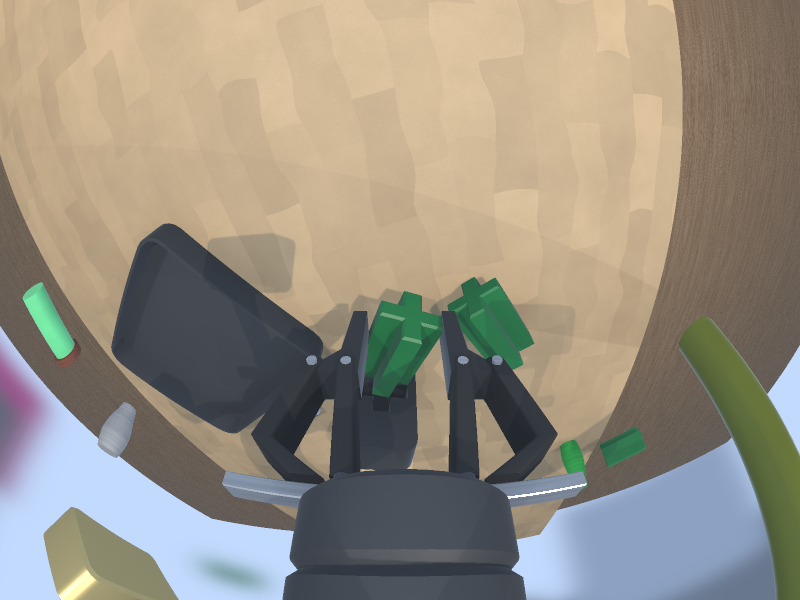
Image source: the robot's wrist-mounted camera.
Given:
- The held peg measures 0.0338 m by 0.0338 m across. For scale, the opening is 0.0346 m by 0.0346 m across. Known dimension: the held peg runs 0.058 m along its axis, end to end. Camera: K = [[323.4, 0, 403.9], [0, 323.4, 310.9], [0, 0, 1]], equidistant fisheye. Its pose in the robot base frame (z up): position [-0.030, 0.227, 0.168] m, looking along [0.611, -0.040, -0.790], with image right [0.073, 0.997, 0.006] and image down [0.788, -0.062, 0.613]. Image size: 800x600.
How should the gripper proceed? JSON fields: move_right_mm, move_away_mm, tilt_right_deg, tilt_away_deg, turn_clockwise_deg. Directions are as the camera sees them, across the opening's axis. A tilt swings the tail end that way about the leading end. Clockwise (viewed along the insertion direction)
{"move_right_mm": 1.0, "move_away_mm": 0.3, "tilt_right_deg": -13, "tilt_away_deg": 8, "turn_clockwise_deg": -1}

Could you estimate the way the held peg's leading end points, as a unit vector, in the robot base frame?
[0.91, -0.39, -0.14]

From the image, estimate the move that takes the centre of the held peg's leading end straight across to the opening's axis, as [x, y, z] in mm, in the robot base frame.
[0.2, 1.0, -0.3]

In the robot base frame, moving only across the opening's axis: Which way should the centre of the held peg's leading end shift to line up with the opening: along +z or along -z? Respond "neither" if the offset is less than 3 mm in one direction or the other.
neither

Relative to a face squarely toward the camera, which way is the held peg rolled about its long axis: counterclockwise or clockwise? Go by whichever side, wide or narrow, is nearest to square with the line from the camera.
counterclockwise

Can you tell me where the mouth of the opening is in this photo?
(382, 390)

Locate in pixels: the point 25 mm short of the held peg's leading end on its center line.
(393, 351)

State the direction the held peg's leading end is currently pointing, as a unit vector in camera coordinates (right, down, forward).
[-0.32, 0.66, 0.68]

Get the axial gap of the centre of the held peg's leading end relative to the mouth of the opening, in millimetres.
17.4

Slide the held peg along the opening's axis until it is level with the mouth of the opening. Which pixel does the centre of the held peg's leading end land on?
(380, 390)

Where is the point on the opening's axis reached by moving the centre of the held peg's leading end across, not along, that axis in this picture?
(383, 373)

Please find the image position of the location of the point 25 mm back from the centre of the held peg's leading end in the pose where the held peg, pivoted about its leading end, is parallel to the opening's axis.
(384, 345)
